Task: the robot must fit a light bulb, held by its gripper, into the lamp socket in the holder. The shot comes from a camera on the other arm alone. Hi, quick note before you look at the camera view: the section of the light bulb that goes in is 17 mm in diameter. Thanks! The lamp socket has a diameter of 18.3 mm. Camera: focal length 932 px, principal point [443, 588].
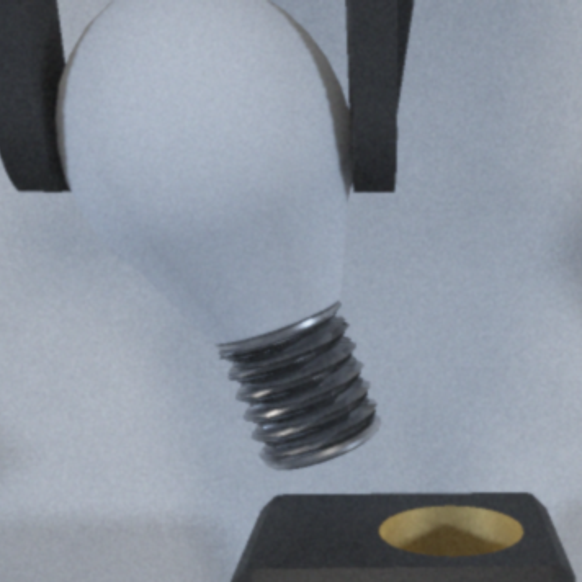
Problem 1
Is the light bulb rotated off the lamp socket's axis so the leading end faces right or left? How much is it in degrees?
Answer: 17 degrees right
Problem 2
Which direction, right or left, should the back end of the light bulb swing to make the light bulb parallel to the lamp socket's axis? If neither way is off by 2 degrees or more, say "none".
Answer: Right
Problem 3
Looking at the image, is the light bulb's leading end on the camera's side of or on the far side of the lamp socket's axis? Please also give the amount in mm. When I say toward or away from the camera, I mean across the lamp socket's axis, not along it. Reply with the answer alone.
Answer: 8.8 mm to the far side
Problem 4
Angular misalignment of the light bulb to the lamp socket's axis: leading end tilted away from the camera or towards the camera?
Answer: Away
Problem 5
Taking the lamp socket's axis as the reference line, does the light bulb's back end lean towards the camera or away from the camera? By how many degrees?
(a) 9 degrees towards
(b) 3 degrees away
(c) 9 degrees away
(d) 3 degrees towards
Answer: d
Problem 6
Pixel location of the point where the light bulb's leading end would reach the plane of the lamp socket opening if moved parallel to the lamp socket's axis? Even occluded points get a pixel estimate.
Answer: [326, 509]
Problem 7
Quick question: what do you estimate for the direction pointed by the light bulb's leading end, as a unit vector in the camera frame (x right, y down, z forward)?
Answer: [0.29, 0.84, 0.45]
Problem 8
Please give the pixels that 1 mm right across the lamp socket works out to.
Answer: 7.8
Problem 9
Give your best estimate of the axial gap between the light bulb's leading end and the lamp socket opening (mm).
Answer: 9.0
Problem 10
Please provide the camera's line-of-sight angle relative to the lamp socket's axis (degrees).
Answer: 70
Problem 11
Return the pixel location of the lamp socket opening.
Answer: [451, 529]
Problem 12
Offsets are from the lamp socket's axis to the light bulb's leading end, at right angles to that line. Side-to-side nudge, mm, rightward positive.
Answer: 16.3 mm
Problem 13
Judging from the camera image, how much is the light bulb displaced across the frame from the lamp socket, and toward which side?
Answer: 16.3 mm toward the left
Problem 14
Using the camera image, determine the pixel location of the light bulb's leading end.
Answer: [323, 444]
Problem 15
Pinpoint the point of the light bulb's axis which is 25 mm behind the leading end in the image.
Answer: [250, 252]
